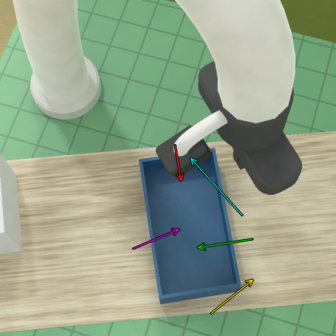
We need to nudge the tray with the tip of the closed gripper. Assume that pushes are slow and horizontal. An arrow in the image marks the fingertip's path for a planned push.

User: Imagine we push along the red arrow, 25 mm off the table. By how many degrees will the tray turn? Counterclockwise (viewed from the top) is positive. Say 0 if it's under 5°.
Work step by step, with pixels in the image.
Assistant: The push goes from [175, 145] to [181, 180].
In the image, it goes mostly down.
The center of mass is at [188, 226].
The push's line passes through the center of mass.
Pushing down, through the center of mass, slides it with almost no turn.
Answer: 0
